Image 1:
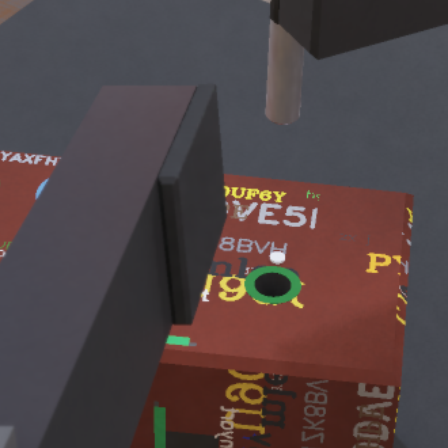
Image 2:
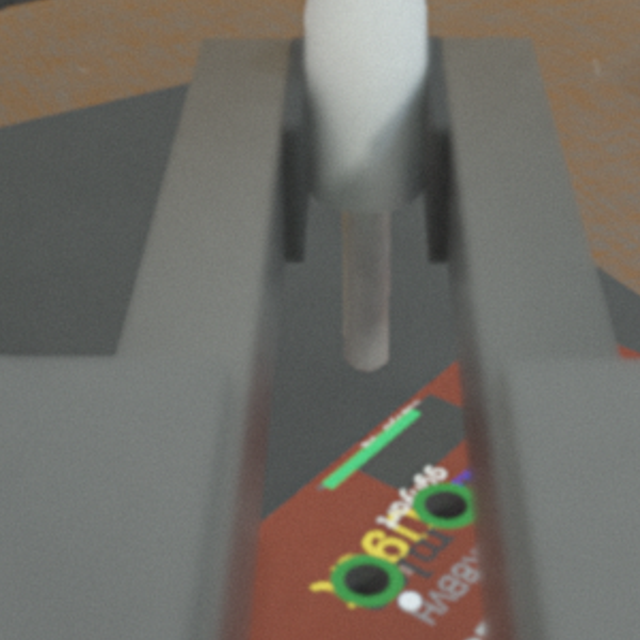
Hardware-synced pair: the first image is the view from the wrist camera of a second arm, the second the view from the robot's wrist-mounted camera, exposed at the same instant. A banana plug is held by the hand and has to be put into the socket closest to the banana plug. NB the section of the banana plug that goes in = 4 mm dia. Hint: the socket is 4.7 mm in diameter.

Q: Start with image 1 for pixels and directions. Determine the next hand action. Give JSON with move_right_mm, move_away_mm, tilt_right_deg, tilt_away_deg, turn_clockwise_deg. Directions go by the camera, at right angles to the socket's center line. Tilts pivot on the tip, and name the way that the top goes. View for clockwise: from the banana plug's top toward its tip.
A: {"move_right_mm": 0.0, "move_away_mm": 0.0, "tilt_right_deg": 0, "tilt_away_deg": 0, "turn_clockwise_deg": 0}
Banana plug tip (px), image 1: [282, 118]
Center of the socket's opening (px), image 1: [272, 284]
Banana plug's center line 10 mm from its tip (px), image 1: [286, 45]
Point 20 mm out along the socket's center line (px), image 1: [280, 158]
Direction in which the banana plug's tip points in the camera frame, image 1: [-0.10, 0.78, 0.61]
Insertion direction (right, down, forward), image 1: [-0.10, 0.78, 0.61]
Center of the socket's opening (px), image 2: [367, 580]
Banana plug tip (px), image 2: [366, 361]
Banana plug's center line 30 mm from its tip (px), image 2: [365, 55]
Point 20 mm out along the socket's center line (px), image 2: [366, 414]
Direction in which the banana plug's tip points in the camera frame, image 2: [0.02, 0.90, 0.44]
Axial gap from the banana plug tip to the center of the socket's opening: 25.9 mm
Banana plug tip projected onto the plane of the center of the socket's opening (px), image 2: [366, 580]
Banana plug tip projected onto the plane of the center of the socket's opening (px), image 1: [272, 285]
